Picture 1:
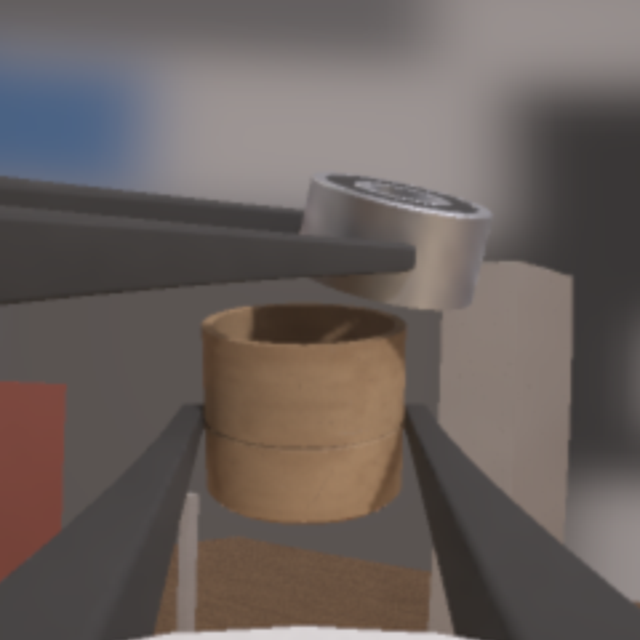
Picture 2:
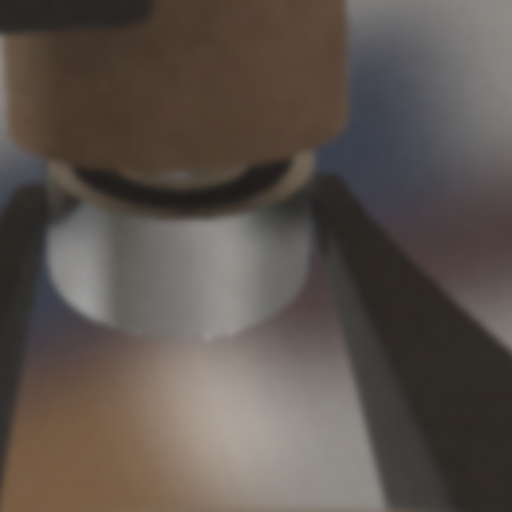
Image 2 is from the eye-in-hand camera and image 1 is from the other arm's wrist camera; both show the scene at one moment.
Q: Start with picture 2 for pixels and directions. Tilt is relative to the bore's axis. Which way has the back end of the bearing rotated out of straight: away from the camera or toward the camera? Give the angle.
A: Away from the camera, 11°

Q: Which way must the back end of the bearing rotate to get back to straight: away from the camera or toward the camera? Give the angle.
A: Toward the camera, 11°

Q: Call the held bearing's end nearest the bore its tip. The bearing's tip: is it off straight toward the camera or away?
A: Toward, by 11°.

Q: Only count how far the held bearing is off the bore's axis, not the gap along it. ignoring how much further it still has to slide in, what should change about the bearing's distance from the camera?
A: make it closer

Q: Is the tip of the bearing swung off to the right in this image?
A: Yes.

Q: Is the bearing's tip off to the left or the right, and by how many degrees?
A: The right, 2°
